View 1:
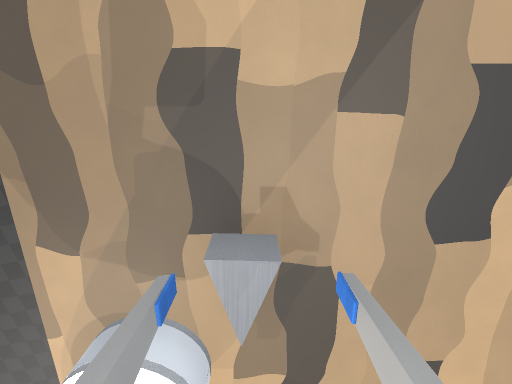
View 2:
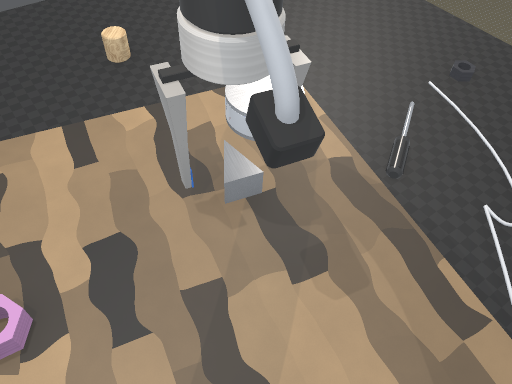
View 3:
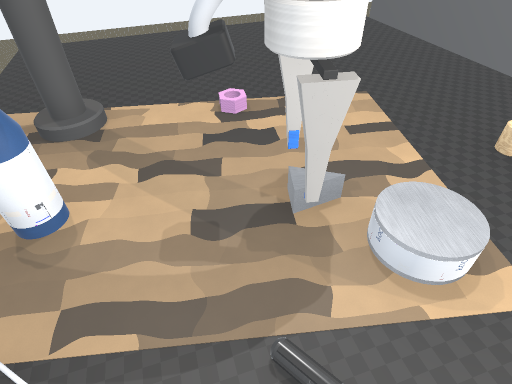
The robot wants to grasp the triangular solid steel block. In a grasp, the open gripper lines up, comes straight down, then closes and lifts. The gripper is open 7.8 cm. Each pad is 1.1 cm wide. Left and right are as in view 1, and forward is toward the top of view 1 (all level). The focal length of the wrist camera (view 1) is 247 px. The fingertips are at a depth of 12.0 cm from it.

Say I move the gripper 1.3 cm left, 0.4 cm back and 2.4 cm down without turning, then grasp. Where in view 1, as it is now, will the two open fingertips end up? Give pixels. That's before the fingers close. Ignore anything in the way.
[168, 262] and [301, 260]

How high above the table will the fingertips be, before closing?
0.8 cm

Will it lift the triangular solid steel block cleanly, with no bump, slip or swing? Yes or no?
Yes
